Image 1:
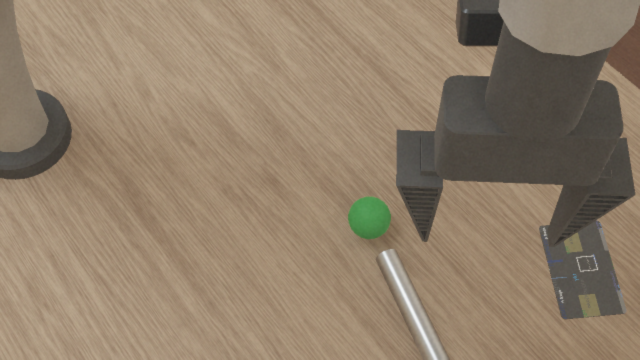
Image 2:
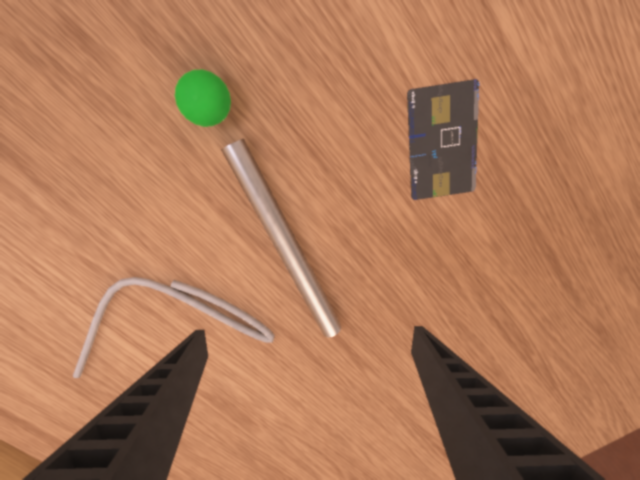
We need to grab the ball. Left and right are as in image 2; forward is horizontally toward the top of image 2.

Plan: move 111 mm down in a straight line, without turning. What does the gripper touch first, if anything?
Nothing
